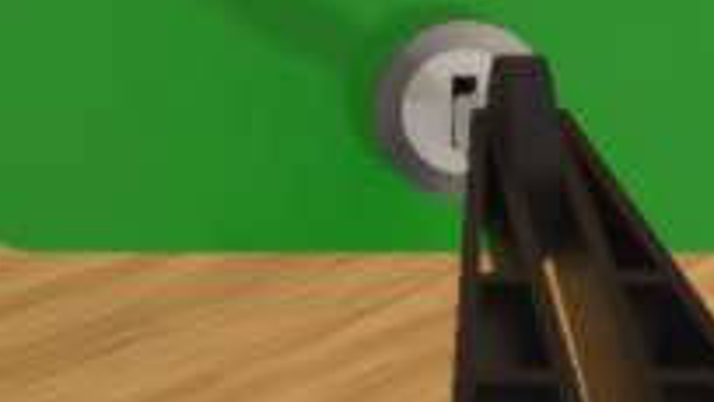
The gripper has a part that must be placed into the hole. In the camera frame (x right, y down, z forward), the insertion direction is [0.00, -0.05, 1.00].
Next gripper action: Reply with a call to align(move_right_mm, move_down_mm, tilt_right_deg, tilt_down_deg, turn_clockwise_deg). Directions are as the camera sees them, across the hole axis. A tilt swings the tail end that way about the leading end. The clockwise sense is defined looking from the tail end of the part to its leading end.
align(0.0, -0.1, 0, 0, 0)
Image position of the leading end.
(466, 113)
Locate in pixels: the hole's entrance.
(464, 111)
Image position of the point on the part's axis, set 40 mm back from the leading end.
(525, 162)
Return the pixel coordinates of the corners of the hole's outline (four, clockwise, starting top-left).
(451, 74), (478, 74), (477, 148), (450, 148)
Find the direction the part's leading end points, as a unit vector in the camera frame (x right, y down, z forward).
[0.00, -0.05, 1.00]
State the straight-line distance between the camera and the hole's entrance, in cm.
18.7 cm
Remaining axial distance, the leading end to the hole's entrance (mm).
Hard to tell when looking along the axis: about 0 to 16 mm. A look from the side would help.
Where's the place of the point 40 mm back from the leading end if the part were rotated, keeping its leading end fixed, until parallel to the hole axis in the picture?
(525, 163)
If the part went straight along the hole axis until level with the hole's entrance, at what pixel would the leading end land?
(464, 112)
